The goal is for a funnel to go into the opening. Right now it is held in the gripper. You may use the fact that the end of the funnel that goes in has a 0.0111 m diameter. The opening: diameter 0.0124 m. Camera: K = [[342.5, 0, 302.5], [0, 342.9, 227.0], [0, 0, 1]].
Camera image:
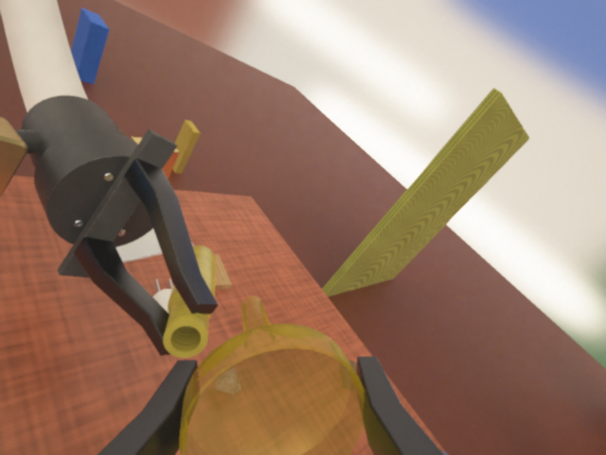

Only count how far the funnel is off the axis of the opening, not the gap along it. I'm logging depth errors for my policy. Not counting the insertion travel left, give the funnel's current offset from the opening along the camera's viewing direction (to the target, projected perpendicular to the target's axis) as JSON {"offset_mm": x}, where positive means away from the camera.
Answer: {"offset_mm": -14}

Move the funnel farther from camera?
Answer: Yes

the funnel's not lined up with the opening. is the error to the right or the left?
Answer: to the right
